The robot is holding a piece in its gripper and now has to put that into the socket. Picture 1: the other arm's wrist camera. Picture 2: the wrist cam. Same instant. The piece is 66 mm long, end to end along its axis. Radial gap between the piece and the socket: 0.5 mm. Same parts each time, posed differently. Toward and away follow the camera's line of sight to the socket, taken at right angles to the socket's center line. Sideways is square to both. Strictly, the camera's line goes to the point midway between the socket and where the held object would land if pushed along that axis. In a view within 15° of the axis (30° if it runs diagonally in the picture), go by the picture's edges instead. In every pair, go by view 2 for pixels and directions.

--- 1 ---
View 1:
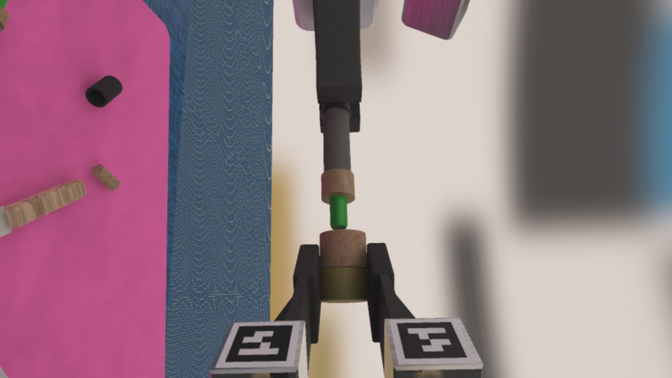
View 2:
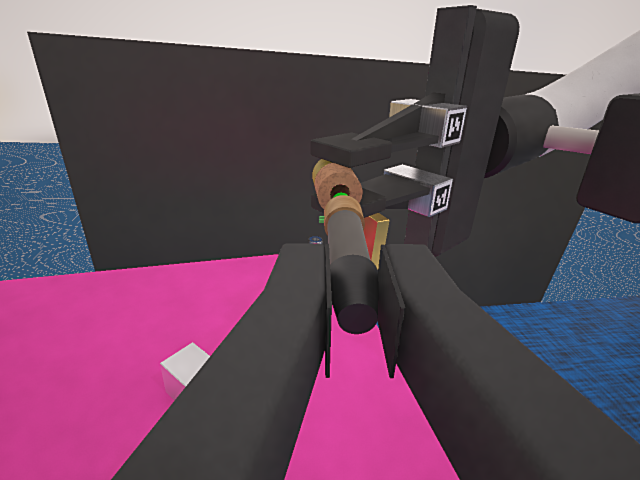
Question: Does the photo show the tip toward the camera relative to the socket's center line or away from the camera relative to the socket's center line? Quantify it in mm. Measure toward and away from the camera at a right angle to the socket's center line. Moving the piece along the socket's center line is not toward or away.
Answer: Away, 1.2 mm
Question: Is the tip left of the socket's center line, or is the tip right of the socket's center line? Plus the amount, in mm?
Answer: Left, 0.5 mm
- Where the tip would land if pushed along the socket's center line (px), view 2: (339, 197)
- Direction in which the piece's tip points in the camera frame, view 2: [0.00, -0.48, 0.87]

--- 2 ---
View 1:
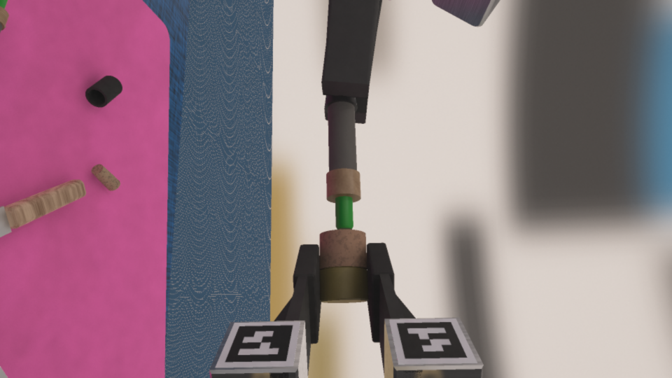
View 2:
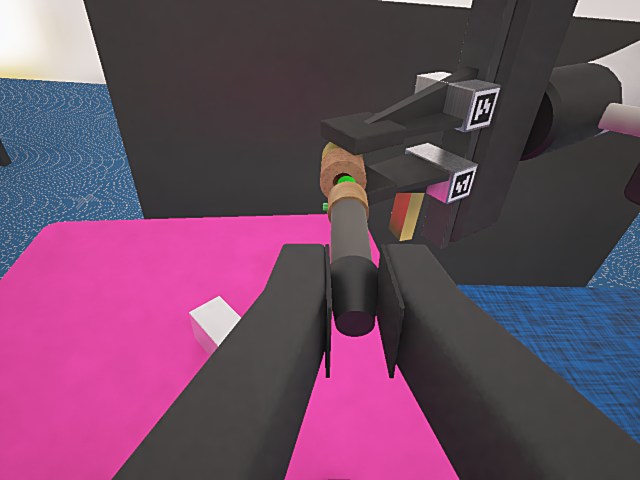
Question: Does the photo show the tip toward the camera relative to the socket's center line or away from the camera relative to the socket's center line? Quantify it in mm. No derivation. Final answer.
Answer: Toward, 0.7 mm
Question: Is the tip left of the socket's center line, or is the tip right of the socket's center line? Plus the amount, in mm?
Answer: Right, 1.2 mm
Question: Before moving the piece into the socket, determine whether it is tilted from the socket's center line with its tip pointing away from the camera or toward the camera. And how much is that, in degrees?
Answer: 0 degrees
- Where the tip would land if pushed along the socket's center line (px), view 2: (346, 180)
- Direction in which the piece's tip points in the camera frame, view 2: [0.03, -0.59, 0.80]
